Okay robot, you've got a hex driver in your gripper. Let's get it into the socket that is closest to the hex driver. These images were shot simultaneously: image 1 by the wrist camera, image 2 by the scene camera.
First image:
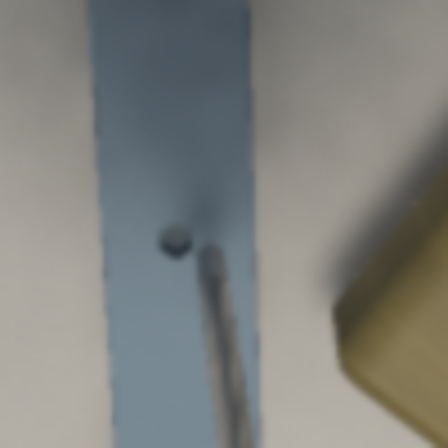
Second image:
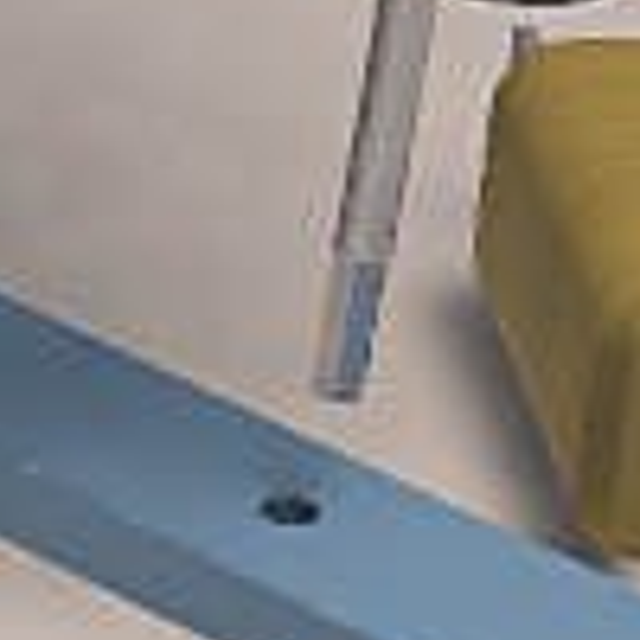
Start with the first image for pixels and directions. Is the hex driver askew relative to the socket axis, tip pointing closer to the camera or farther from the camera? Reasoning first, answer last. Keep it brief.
If it were straight, the hex driver would be seen about 18° from end-on
It's seen about 21° from end-on
Its back end leans 21 - 18 = 3° farther from the camera, so its tip points closer to the camera
So: Closer
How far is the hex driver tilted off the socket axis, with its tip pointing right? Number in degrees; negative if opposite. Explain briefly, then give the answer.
Tip at (210, 258)
30 mm back along its center line: (225, 367)
If it were straight, that would be at (213, 352)
The difference has a component of 11.7 px right
At about 9.95 px/mm, that's 11.7 / 9.95 = 1.2 mm
Its back end leans asin(1.2 / 30) = 2° that way, so its tip points left
So: -2
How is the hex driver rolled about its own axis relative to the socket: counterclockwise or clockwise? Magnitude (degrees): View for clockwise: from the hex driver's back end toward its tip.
Can't tell exactly from this view: somewhere between 22° clockwise and 11° counterclockwise. I'd look again from closer, or from another side.
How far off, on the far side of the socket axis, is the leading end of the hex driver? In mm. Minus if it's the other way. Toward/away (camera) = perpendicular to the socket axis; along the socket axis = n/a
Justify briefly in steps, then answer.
The first image: tip at (210, 258), socket at (176, 241)
The second image: tip at (337, 392), socket at (289, 510)
Let g be the gap along the axis, d the offset away from the first image's camera, and s the offset to the right in the first image
s ≈ 3.7 mm
In the first image it looks 1.7 mm out along the axis: 0.3 g + 0.95 d - 0.02 s = 1.7
In the second image it looks 7.6 mm out along the axis: 0.89 g - 0.29 d + 0.35 s = 7.6
Solving: g = 7.0 mm, d = -0.3 mm
So: -0.3
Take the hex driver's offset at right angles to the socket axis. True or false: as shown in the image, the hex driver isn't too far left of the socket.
True
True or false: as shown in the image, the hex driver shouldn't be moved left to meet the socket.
False
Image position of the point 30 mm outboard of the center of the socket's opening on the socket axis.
(176, 332)
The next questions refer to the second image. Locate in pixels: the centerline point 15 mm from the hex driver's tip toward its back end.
(376, 175)
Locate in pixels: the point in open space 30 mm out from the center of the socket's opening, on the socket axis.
(335, 69)
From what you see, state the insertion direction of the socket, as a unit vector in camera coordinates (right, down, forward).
[-0.03, 0.87, 0.50]
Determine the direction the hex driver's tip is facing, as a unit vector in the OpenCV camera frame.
[-0.09, 0.86, 0.51]
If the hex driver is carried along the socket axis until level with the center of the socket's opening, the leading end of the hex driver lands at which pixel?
(326, 492)
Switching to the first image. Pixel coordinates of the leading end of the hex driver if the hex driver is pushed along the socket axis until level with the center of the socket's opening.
(209, 238)
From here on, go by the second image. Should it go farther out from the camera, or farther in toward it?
Farther in toward the camera, 3.1 mm.
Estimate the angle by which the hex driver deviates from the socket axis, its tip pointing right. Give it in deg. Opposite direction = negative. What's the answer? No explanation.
-4
